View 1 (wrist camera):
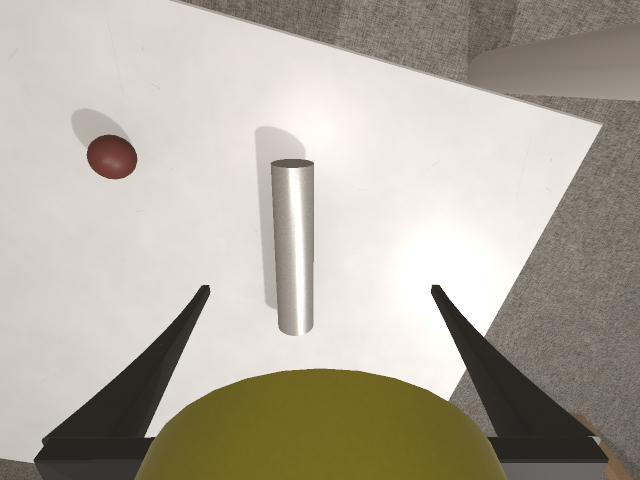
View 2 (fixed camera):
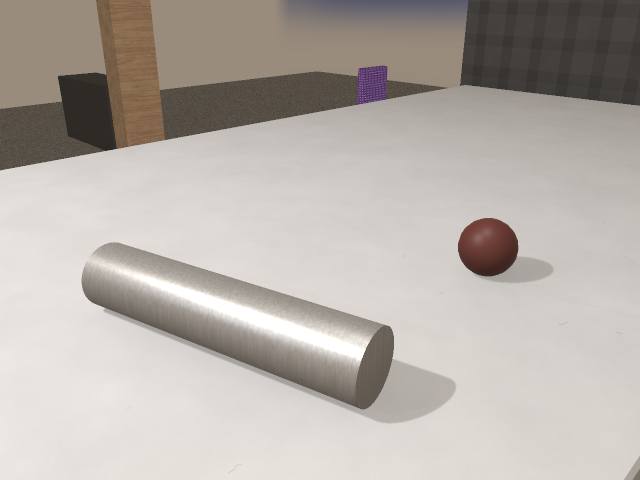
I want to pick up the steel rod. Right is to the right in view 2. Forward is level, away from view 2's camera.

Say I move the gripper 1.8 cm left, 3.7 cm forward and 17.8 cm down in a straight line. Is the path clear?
Yes.
